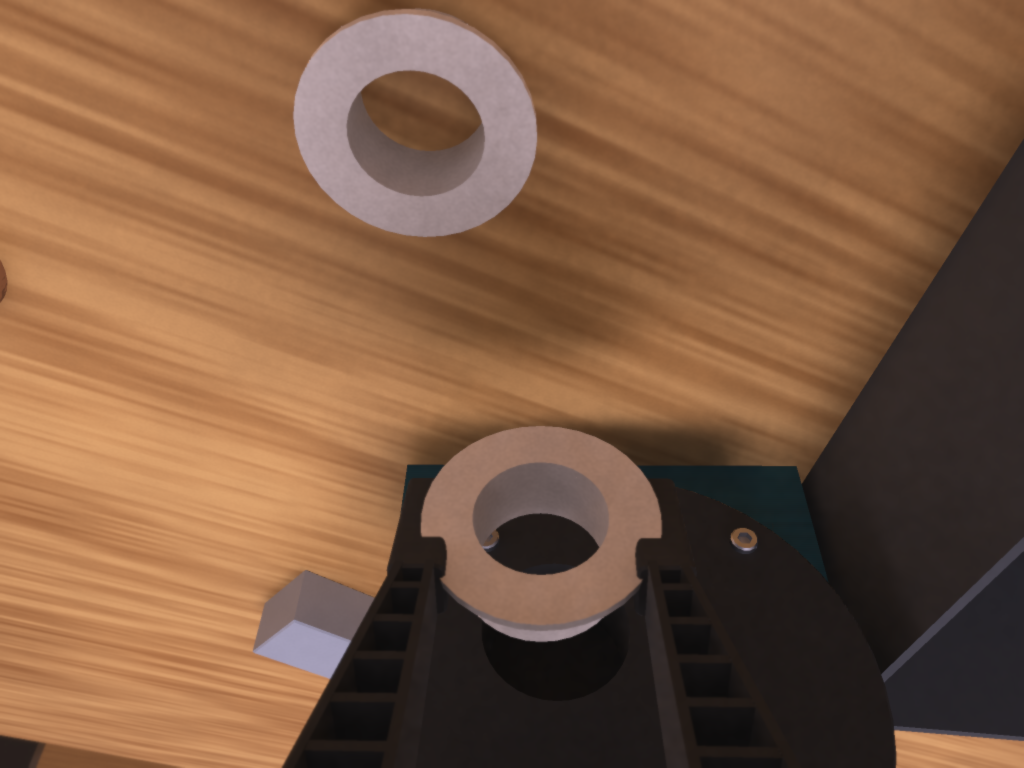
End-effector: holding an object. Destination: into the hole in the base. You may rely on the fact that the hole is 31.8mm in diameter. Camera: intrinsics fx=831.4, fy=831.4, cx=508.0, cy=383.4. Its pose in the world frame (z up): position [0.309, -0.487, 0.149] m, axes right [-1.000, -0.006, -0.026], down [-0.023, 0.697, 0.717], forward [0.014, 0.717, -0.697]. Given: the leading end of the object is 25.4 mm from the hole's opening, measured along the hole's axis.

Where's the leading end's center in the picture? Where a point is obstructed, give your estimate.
[540, 565]
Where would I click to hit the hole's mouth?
[555, 628]
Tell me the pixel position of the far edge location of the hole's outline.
[555, 563]
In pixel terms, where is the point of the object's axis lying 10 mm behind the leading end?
[540, 535]
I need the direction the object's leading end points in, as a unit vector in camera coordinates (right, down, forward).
[0.03, 0.70, 0.71]
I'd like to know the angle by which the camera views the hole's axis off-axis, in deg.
28
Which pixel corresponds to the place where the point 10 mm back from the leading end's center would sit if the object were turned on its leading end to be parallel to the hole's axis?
[540, 535]
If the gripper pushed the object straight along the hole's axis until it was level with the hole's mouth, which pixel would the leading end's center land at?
[540, 629]
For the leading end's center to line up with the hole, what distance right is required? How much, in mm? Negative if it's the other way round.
3
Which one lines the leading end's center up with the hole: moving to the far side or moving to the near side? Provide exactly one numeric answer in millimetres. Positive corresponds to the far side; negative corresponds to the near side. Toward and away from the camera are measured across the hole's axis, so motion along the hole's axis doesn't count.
0
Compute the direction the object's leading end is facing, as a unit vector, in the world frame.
[-0.03, 1.00, 0.01]
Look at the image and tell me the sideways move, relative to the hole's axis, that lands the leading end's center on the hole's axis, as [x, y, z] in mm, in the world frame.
[-3.2, -0.1, -0.4]
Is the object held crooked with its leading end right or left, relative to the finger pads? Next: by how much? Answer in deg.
0°
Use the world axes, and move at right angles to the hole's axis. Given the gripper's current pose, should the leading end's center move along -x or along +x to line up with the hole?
-x
